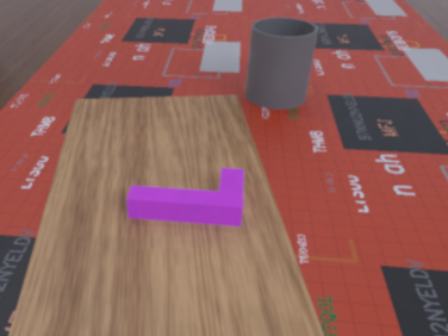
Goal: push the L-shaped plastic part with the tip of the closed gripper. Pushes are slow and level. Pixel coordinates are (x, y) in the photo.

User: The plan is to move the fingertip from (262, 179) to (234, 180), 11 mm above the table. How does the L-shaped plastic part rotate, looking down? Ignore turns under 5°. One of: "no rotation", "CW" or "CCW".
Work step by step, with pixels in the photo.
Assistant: In the photo, it goes mostly left.
The center of mass is at (198, 200).
The push's line passes above the center of mass.
Pushing left, above the center of mass, turns it counterclockwise.
Answer: CCW
